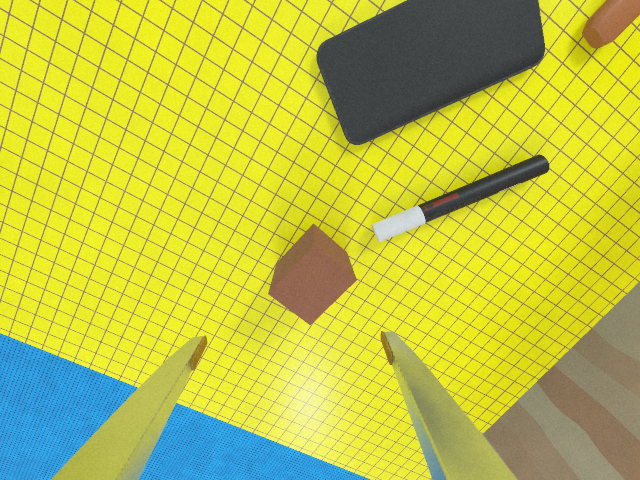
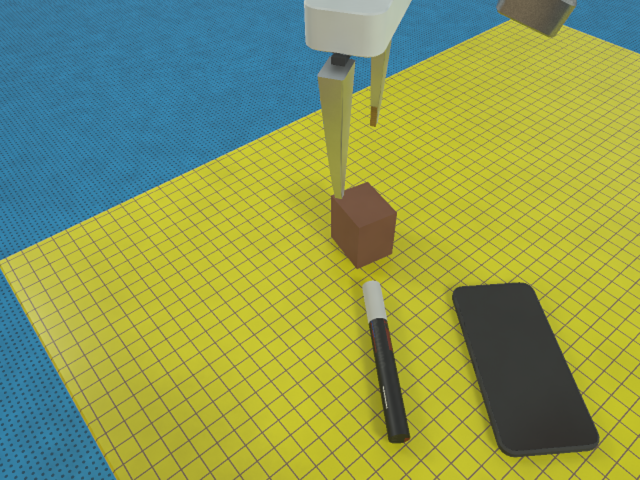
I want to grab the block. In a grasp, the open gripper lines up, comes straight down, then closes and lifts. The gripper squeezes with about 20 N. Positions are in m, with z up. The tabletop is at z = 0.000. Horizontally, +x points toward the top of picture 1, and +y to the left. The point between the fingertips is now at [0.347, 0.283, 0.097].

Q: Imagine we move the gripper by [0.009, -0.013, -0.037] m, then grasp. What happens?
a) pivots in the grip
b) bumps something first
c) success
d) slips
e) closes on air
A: e
